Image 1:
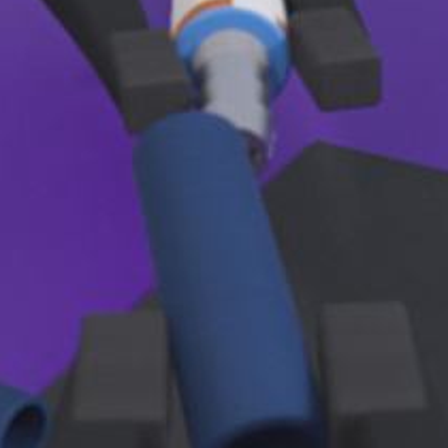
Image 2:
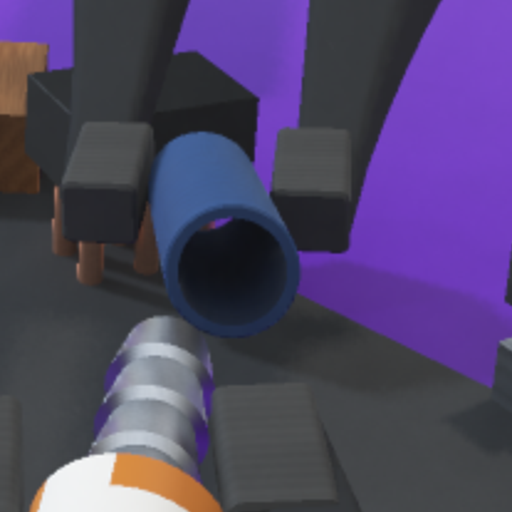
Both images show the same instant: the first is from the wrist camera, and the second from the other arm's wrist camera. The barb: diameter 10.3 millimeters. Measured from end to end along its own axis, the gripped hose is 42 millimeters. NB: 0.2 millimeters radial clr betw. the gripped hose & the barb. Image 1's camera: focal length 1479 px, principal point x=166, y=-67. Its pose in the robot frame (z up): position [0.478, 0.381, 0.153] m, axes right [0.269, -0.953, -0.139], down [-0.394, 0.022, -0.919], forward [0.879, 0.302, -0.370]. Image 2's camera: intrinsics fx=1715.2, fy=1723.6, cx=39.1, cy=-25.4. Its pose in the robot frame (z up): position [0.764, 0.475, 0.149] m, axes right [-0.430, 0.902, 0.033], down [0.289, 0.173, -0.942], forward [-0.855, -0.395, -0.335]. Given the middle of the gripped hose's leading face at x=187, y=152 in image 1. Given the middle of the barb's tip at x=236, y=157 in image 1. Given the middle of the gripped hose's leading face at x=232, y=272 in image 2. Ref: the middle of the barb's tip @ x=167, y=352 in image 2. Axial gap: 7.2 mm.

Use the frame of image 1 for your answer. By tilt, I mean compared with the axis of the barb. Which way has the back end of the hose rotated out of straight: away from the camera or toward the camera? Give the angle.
Away from the camera, 16°
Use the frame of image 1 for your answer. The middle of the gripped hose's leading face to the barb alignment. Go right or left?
Right
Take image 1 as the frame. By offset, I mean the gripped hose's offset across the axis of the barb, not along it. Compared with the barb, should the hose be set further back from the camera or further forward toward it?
Further back
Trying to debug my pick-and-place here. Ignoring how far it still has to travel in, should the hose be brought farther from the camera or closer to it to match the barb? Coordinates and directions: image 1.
Farther
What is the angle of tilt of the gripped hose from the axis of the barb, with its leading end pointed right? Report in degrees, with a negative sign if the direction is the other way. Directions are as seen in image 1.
-10
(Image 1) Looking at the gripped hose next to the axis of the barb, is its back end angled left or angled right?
Right
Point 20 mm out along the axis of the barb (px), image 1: x=241, y=246
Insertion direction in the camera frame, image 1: [0.02, -0.34, 0.94]
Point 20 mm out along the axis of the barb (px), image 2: x=188, y=247
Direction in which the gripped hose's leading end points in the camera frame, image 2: [-0.02, 0.08, -1.00]
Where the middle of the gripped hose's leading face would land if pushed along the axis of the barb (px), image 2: x=226, y=311
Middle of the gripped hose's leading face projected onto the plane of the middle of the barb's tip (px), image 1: x=187, y=123
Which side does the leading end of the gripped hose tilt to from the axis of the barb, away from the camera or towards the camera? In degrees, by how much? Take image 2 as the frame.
Towards, 18°
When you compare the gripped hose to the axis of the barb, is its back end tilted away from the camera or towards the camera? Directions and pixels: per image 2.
Away
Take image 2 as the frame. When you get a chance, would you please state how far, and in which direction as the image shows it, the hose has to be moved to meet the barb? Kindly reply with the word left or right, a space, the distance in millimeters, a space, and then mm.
left 4.8 mm
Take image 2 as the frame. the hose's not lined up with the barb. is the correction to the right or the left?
to the left
